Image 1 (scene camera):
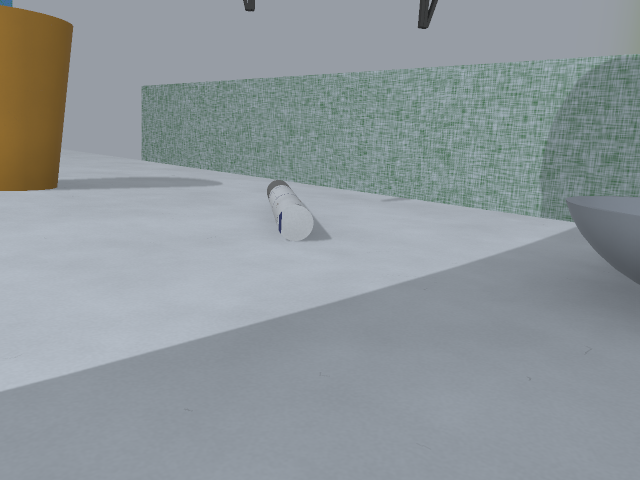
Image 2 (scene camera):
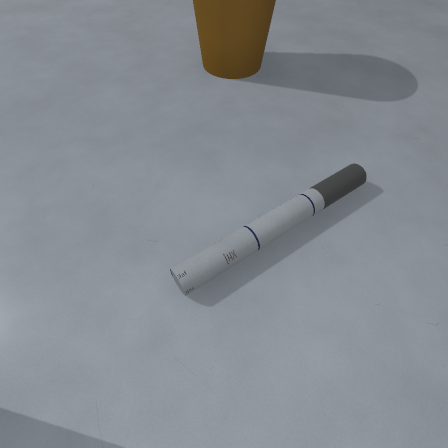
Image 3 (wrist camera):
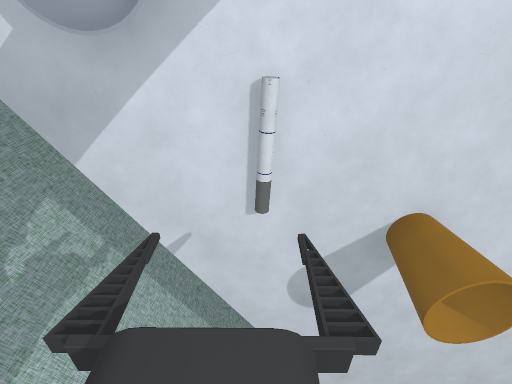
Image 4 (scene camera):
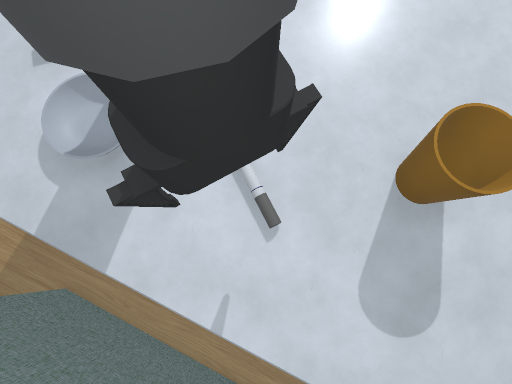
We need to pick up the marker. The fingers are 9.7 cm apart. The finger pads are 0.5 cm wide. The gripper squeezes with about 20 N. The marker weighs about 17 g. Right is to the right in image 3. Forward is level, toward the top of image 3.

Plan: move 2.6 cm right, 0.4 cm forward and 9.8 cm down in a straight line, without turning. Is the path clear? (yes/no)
yes
